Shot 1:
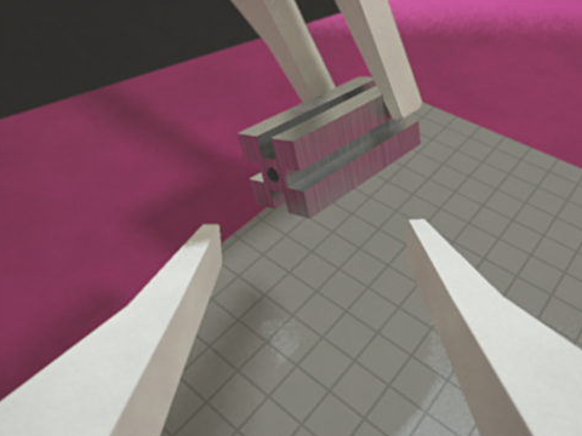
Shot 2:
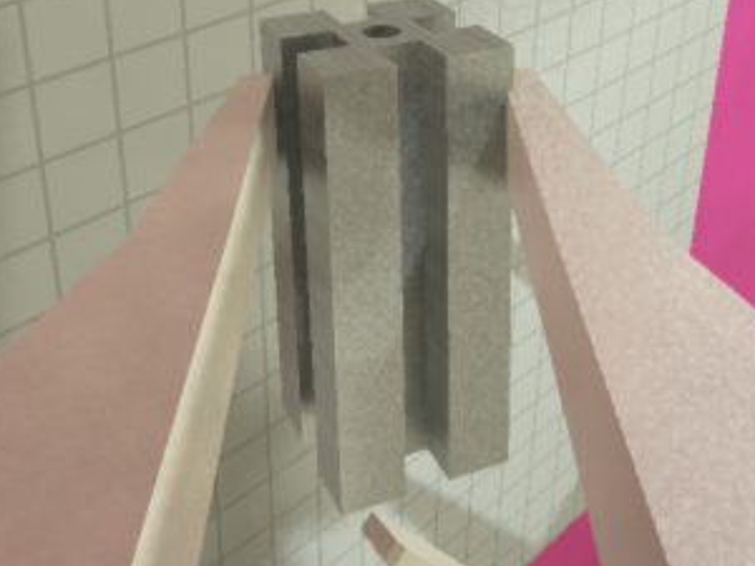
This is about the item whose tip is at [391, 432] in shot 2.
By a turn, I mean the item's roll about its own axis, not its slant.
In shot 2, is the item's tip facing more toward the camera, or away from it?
away

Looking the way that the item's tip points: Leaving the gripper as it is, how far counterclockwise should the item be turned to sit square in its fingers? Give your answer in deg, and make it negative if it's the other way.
-23

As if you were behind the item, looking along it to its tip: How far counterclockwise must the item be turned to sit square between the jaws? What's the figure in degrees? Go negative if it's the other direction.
-23

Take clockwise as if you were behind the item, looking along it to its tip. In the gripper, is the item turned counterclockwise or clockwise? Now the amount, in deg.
counterclockwise, 23°
